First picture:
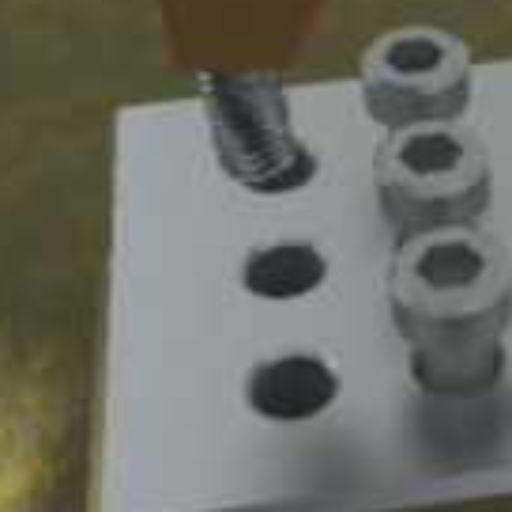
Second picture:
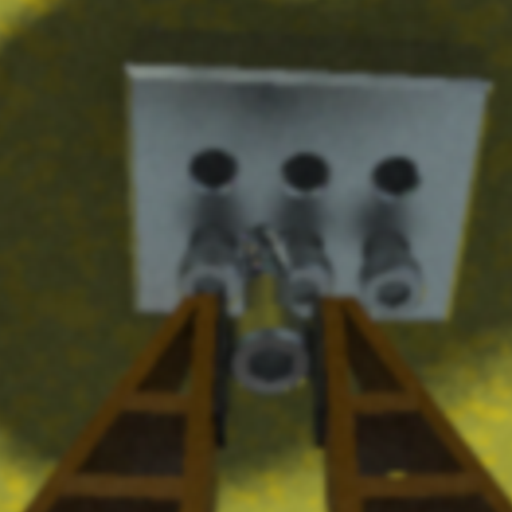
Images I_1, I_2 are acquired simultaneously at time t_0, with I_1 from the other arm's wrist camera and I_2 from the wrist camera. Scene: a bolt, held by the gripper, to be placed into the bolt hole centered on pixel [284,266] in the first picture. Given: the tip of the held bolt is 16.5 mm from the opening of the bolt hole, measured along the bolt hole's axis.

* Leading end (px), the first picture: [256, 158]
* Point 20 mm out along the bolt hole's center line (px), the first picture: [252, 73]
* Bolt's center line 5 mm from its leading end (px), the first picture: [246, 104]
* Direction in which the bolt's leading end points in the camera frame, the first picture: [0.06, 0.79, 0.60]
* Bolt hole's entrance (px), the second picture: [305, 175]
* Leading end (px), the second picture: [264, 241]
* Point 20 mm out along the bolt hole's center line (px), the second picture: [310, 261]
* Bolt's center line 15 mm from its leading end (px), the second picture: [268, 317]
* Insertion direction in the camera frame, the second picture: [-0.05, -0.52, 0.85]
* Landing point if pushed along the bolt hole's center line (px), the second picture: [265, 171]
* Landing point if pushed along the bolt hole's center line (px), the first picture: [283, 315]
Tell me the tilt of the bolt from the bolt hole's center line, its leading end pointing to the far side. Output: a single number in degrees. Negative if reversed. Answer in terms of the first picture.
-2
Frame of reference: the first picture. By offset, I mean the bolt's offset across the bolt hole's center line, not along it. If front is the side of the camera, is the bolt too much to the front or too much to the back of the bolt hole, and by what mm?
Too much to the front, 6 mm.
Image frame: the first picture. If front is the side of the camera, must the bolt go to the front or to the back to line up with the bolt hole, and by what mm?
To the back, 6 mm.
